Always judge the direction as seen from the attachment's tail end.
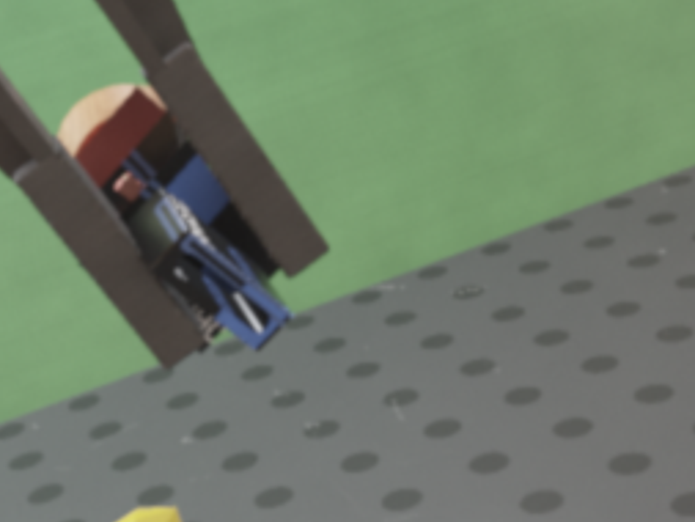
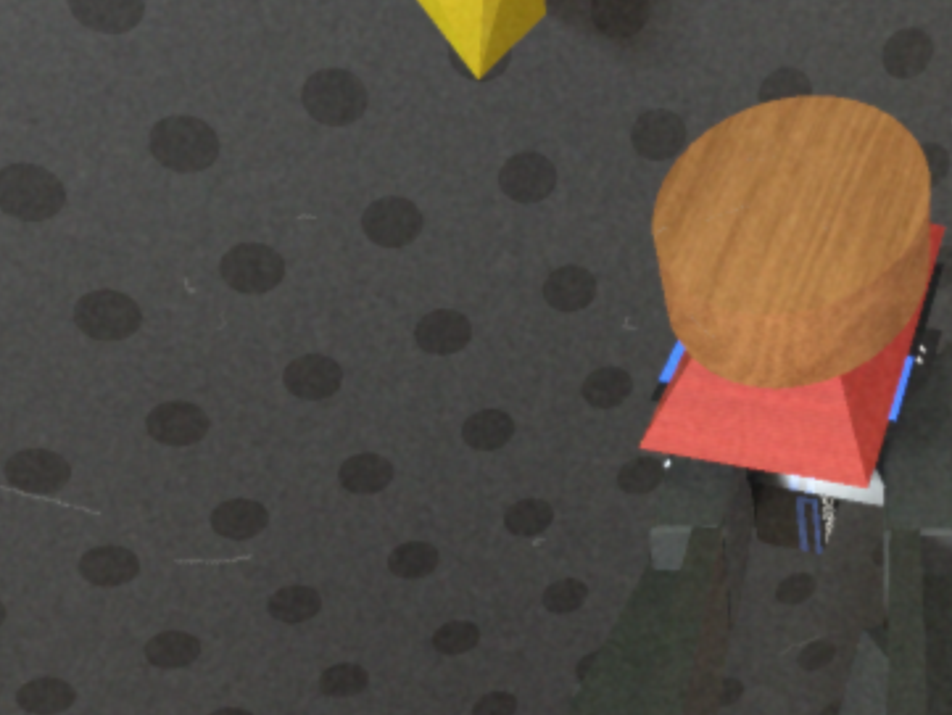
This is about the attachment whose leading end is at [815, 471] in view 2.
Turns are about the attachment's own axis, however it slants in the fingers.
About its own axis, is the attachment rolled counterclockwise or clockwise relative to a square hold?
clockwise
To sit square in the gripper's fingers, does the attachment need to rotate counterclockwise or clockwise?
counterclockwise
